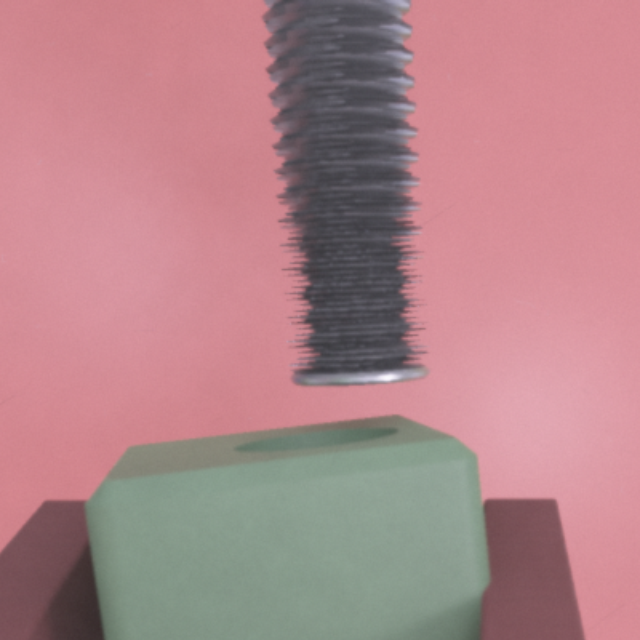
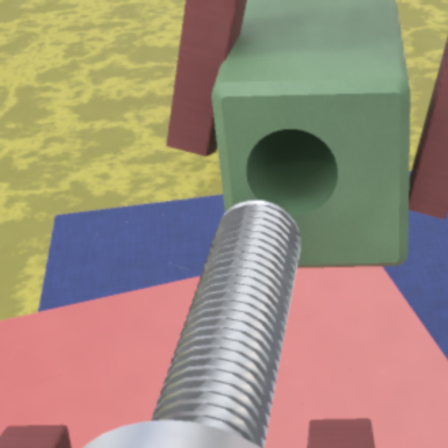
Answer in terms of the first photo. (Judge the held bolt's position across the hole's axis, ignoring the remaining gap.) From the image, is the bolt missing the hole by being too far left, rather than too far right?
No
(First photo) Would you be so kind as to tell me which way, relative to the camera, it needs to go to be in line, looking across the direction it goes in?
Toward the camera
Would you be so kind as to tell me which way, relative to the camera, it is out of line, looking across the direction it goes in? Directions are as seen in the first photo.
Away from the camera
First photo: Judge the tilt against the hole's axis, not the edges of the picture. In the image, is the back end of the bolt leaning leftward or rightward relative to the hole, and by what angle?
Rightward, 3°
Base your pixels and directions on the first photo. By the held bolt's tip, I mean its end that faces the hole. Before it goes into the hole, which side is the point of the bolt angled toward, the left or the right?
It's angled toward the left.
